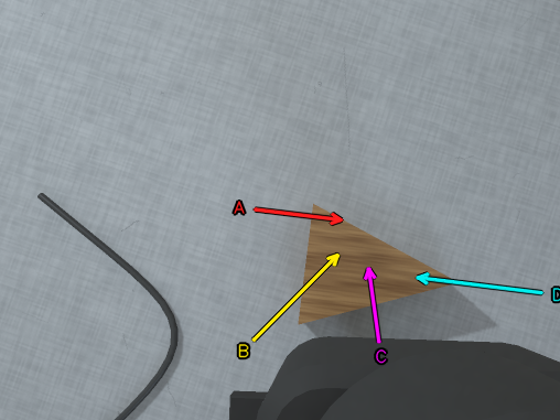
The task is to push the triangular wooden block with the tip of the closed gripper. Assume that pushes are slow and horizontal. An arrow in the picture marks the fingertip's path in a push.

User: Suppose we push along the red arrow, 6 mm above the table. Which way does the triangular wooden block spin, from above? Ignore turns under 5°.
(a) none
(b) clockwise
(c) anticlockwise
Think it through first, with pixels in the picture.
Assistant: The push goes from [255, 209] to [340, 219].
In the picture, it goes mostly right.
The center of mass is at [355, 270].
The push's line passes above the center of mass.
Pushing right, above the center of mass, turns it clockwise.
Answer: b
